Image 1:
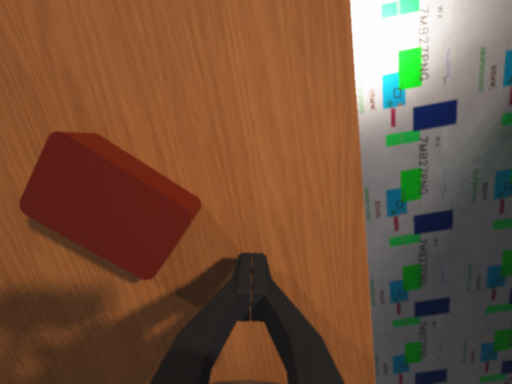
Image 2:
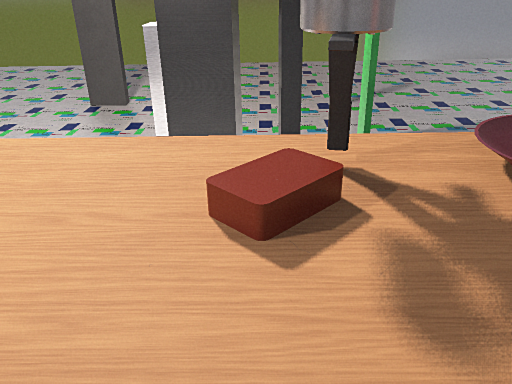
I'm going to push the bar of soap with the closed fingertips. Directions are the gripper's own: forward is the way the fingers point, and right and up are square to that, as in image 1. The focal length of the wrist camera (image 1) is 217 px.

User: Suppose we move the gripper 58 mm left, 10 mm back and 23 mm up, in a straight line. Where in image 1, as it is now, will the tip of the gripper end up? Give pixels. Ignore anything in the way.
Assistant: [153, 235]

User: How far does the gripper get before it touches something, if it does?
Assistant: About 37 mm

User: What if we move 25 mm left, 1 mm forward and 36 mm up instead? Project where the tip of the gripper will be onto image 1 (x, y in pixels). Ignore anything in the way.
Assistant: [213, 208]

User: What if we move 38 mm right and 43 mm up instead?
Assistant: [316, 202]

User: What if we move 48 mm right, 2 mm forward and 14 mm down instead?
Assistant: [322, 283]
